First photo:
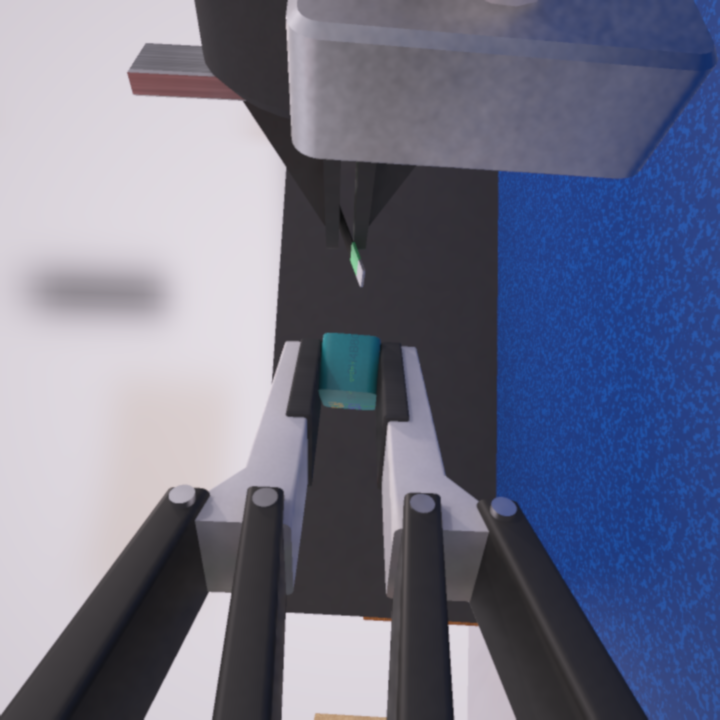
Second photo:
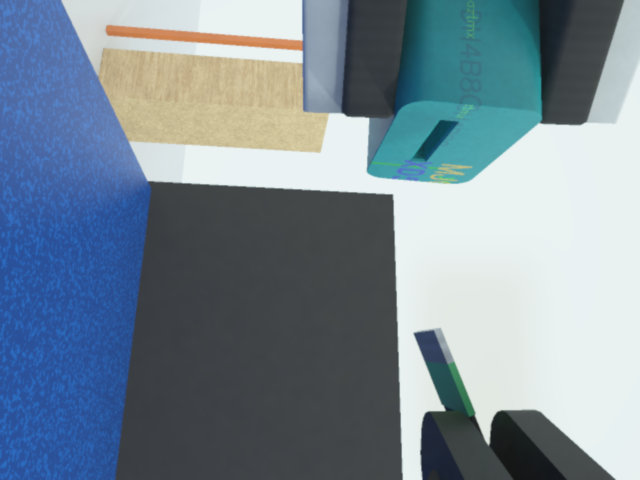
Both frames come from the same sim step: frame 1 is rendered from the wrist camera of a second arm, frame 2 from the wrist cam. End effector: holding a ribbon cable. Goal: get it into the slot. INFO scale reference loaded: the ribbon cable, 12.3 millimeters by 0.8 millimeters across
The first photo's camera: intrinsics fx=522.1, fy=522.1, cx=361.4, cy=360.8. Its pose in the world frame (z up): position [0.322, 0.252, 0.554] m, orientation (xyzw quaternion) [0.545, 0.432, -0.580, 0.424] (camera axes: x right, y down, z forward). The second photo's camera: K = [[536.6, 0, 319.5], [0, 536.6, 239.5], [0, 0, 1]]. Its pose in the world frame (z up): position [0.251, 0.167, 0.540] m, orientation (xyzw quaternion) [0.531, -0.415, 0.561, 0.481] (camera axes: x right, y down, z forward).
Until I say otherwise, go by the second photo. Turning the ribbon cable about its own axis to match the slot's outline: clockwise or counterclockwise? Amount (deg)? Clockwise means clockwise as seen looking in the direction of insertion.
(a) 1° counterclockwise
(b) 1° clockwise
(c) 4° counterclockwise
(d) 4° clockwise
d

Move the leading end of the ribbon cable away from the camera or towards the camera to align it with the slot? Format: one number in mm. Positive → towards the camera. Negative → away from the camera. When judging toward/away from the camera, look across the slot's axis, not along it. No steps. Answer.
3.6

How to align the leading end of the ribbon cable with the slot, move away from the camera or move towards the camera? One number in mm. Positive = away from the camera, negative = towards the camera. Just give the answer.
-3.6

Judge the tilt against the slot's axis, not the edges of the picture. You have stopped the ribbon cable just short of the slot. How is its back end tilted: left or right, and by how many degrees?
Right, 23°

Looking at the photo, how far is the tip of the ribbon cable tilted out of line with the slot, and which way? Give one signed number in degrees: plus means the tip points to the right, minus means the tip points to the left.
-23°

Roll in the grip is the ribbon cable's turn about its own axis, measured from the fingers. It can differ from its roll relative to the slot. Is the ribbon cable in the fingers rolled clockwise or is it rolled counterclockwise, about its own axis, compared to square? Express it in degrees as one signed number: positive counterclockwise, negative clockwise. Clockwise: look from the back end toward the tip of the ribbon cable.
0

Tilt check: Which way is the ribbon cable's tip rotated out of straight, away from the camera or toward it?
The tip is rotated 6° toward the camera.

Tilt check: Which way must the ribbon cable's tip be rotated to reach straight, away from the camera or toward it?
The tip must be rotated 6° away from the camera.
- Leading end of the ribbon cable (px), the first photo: (362, 279)
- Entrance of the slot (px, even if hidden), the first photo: (358, 346)
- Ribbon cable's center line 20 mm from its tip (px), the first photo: (342, 224)
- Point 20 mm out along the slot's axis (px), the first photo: (364, 284)
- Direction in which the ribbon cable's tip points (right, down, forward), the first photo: [0.33, 0.91, -0.23]
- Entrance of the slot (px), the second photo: (431, 143)
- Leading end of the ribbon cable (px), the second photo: (425, 330)
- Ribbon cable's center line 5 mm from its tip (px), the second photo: (441, 369)
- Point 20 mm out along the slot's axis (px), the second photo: (428, 301)
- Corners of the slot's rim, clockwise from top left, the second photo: (440, 121), (456, 122), (424, 161), (411, 160)
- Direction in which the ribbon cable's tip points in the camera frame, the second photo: [-0.35, -0.92, 0.17]
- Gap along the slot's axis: 23.2 mm
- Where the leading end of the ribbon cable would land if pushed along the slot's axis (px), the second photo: (429, 153)
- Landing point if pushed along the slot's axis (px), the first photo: (356, 349)
